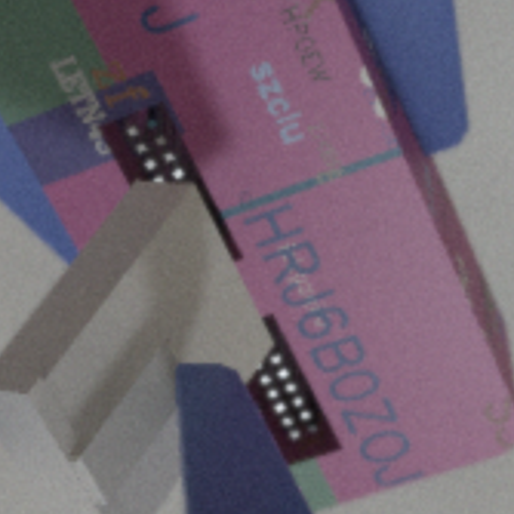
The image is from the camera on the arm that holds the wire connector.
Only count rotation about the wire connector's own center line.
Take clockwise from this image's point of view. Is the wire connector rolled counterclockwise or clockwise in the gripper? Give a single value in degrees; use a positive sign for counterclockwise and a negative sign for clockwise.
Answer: +29

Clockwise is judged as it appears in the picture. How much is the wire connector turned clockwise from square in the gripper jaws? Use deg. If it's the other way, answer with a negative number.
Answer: -29

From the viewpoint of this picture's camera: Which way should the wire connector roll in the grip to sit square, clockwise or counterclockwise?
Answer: clockwise

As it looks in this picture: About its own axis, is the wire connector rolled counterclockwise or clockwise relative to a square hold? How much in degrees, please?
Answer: counterclockwise, 29°
